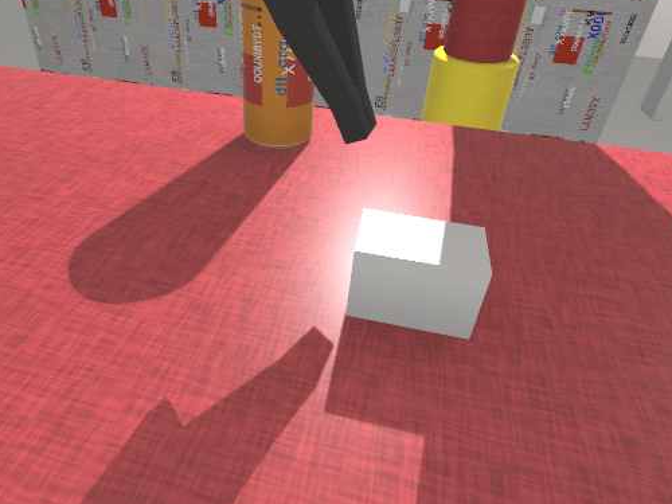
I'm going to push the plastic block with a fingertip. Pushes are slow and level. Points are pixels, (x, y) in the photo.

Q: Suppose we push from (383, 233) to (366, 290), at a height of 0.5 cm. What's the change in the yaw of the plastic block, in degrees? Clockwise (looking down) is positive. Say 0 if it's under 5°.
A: -48
